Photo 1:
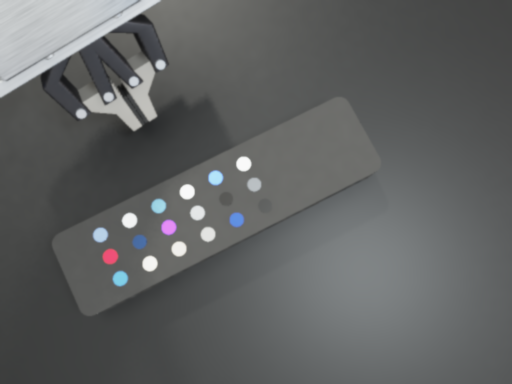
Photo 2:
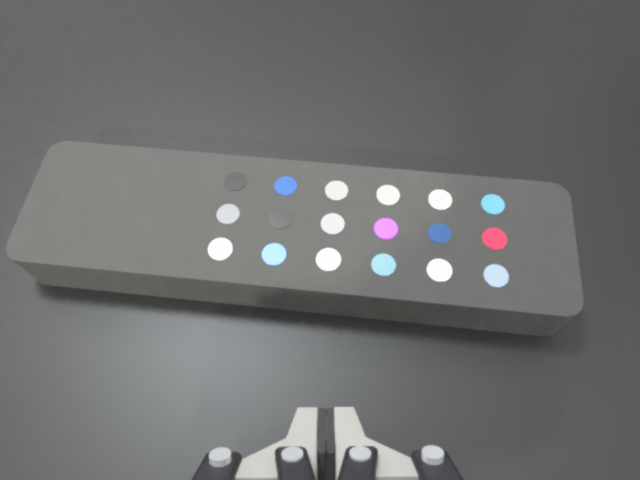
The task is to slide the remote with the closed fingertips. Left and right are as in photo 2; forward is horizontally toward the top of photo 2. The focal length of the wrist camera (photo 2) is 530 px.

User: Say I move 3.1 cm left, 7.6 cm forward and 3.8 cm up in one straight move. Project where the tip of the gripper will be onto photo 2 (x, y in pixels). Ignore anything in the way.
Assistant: [204, 106]

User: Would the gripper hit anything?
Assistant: No.
